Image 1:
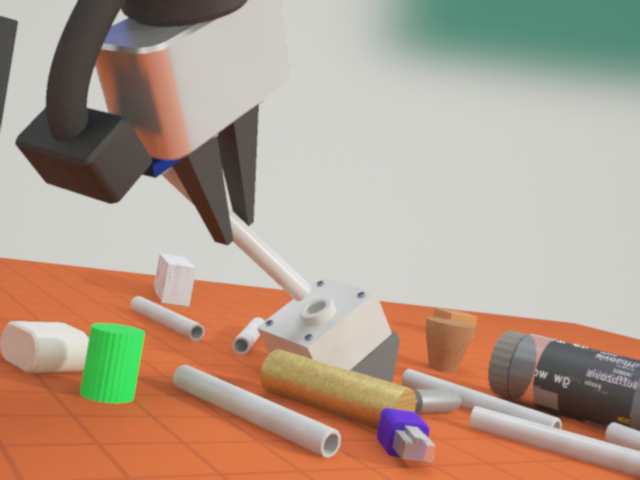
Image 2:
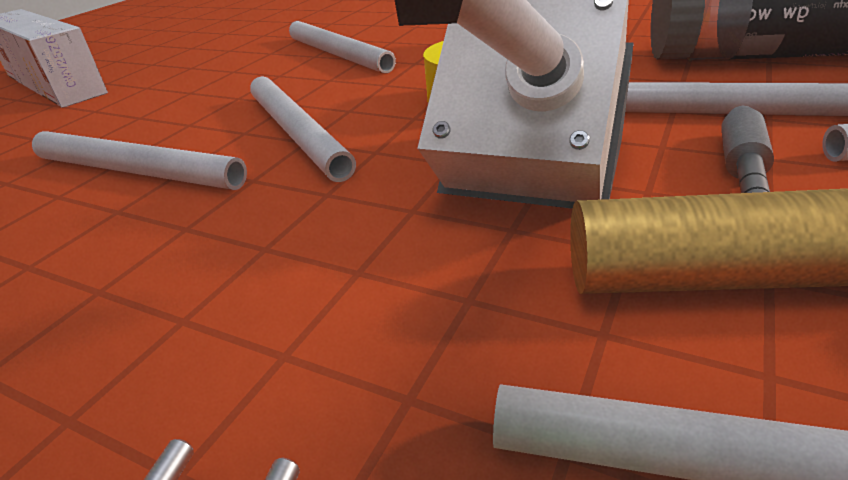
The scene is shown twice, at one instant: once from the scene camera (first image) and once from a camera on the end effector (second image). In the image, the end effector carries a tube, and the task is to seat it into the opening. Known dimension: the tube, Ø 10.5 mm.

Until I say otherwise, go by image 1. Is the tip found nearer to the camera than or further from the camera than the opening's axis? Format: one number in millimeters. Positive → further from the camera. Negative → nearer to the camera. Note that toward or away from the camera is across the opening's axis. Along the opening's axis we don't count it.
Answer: -2.8
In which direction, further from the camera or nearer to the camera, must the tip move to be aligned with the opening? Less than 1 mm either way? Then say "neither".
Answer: further
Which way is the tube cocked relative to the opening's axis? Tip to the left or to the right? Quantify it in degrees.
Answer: right, 21°
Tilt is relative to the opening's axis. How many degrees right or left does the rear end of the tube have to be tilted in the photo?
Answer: 21° right.
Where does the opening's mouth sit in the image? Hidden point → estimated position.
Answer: (315,306)
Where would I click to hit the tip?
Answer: (303,293)
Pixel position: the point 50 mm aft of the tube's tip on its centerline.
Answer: (234,228)
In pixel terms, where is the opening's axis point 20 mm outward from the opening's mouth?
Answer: (301,274)
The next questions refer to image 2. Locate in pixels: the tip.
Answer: (540,51)
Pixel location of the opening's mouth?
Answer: (543,65)
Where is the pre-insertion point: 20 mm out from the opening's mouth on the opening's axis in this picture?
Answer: (533,10)
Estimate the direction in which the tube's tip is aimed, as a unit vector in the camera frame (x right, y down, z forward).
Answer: [0.51, 0.00, 0.86]
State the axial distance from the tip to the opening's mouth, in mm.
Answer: 11.2 mm
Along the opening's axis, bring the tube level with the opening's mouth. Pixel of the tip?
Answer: (544,79)
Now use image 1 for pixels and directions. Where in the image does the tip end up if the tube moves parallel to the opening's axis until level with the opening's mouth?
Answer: (311,311)
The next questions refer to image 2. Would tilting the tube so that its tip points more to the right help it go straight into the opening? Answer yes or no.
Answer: no
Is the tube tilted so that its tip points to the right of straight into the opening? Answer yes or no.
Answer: yes
